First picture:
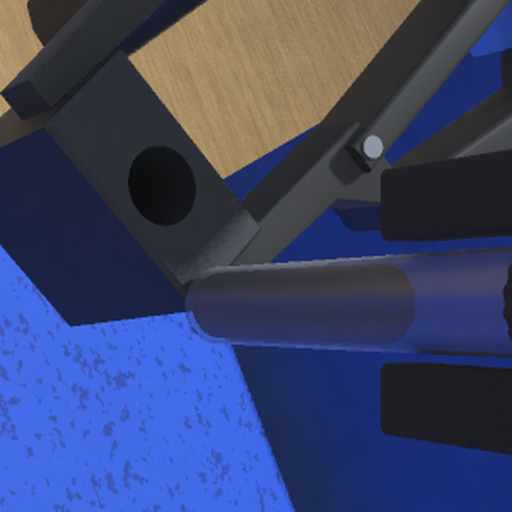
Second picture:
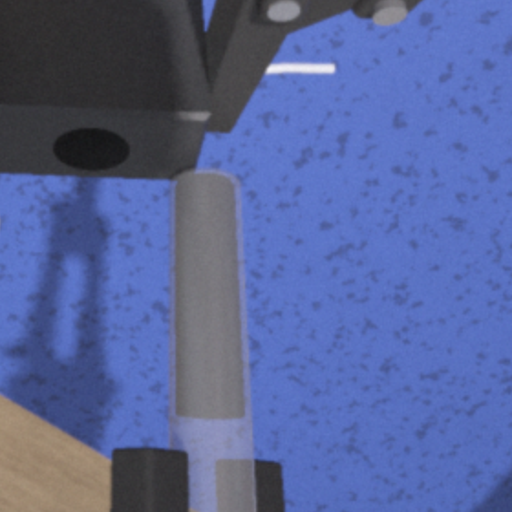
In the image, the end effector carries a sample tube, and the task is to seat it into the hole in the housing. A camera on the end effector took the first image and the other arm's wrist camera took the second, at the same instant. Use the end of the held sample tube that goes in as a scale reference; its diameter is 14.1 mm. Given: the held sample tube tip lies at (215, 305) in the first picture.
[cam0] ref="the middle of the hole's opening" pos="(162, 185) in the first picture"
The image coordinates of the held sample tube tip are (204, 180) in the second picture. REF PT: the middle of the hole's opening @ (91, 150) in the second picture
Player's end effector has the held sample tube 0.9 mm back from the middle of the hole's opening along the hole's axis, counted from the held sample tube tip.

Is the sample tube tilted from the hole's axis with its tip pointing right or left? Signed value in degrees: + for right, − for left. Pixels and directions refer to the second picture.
+1.4
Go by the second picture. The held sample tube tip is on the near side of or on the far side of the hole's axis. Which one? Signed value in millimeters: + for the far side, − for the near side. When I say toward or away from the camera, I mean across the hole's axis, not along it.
+10
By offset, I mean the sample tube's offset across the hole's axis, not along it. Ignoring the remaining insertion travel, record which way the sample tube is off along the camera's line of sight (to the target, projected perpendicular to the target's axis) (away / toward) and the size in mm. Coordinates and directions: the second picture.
Away, 10 mm
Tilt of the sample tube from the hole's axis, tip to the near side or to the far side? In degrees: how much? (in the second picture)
7.1 degrees to the near side
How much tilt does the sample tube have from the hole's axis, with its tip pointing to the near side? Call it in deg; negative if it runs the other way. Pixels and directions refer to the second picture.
+7.1
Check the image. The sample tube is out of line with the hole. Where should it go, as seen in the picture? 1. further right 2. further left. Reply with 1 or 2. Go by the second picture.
2
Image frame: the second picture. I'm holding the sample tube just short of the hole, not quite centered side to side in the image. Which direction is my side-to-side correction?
Leftward.
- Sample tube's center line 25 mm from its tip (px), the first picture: (299, 304)
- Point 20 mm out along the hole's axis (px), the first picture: (232, 163)
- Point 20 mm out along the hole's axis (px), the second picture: (87, 244)
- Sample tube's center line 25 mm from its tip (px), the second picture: (207, 303)
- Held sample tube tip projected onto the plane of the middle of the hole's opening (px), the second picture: (203, 176)
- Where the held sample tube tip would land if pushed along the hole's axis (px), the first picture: (212, 306)
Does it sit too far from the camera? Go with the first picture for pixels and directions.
Yes.
